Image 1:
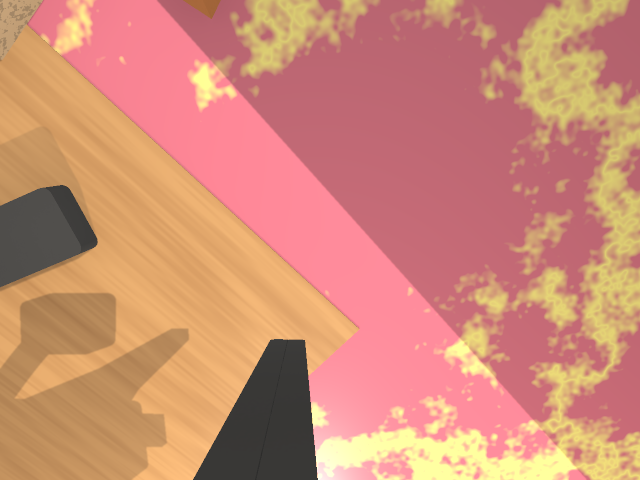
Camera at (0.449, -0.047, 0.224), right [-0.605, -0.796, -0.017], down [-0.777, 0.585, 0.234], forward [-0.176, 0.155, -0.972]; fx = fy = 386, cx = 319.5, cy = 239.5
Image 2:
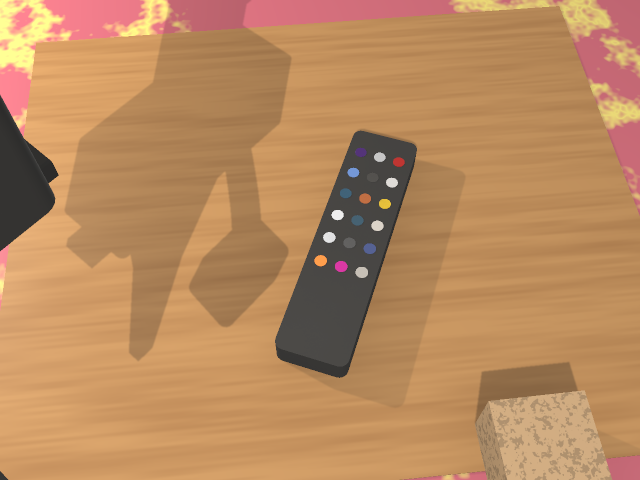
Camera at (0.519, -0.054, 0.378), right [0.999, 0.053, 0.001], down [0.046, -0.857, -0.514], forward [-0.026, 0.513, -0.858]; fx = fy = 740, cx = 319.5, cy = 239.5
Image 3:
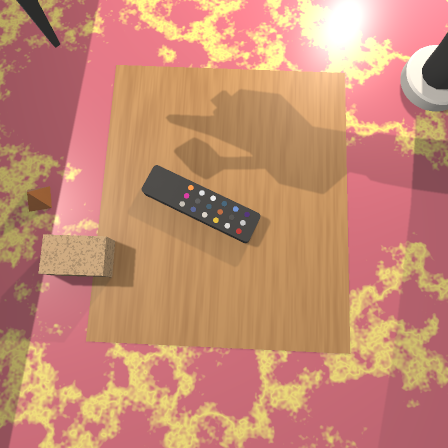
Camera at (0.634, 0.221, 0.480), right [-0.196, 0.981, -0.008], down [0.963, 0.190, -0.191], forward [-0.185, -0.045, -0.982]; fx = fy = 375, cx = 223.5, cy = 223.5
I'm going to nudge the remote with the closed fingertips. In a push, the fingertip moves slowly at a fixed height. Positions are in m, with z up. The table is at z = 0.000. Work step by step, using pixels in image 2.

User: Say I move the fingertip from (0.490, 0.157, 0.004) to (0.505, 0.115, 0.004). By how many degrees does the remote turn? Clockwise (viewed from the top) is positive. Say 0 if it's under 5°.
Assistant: Center of mass: (350, 244)
Path: (288, 257) to (310, 324)
Looking along the push, its line passes 0.036 m right of the center of mass.
Pushing on the right turns it counterclockwise.
Answer: -12
